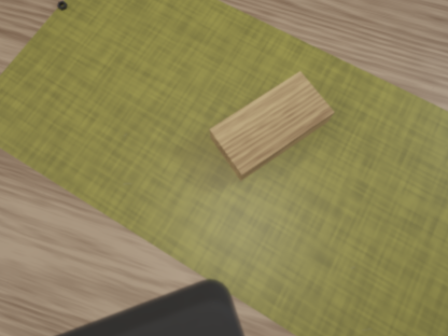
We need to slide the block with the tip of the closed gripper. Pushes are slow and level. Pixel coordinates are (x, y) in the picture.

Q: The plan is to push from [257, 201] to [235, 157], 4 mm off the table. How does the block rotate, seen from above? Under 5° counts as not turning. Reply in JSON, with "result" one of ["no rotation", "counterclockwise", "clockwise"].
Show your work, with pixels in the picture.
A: In the picture, it goes mostly up.
The center of mass is at [271, 125].
The push's line passes left of the center of mass.
Pushing up, left of the center of mass, turns it clockwise.
Answer: {"result": "clockwise"}
